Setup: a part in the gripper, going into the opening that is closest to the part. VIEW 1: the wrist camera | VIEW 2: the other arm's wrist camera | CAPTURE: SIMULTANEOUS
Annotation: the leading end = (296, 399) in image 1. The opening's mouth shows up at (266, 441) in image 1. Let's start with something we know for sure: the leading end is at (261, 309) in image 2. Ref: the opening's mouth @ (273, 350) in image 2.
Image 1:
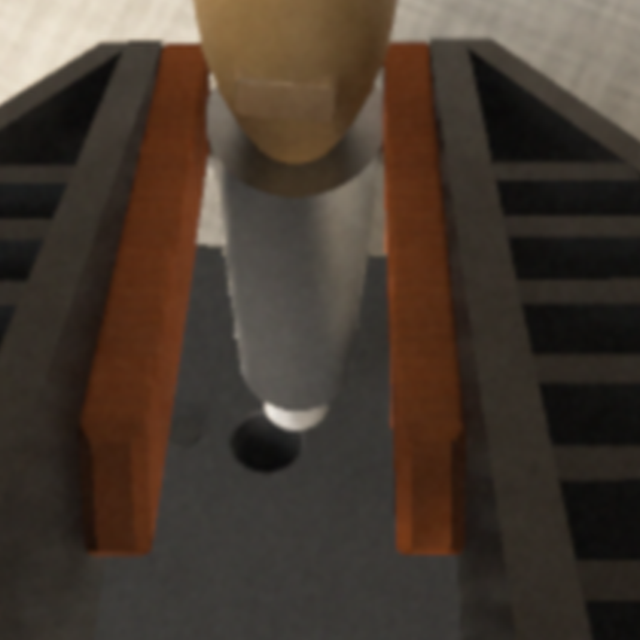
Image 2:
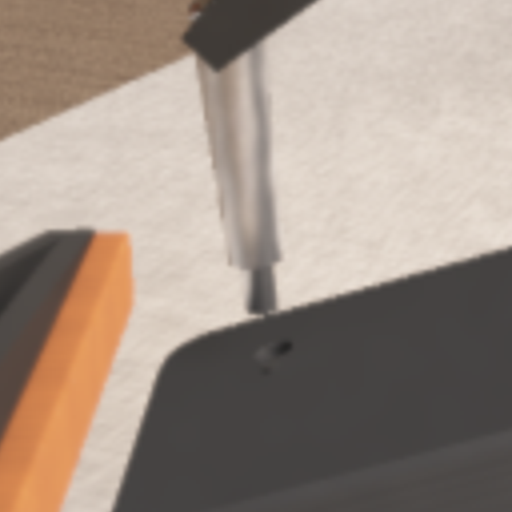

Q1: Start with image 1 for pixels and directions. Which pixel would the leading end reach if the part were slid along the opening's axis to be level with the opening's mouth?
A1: (297, 441)

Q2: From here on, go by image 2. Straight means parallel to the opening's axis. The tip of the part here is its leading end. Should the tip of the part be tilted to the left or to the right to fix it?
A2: The tip should be tilted to the right.

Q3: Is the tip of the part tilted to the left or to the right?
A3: The tip is tilted to the left.

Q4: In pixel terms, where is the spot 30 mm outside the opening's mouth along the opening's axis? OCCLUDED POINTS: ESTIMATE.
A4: (189, 107)

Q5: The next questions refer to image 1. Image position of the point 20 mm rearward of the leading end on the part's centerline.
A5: (296, 252)

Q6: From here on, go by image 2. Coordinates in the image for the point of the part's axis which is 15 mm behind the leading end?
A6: (246, 183)

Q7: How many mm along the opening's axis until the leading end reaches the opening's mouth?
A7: 4.6 mm

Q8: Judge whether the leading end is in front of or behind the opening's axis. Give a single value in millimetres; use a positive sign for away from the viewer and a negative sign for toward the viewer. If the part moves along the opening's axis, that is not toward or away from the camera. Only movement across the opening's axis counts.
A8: 1.9

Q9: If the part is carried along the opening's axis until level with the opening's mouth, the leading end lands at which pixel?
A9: (274, 344)

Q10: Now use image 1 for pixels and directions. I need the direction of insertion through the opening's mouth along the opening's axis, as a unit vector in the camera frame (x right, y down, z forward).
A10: [0.01, 0.67, 0.75]

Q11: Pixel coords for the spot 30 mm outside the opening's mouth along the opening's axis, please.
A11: (254, 118)
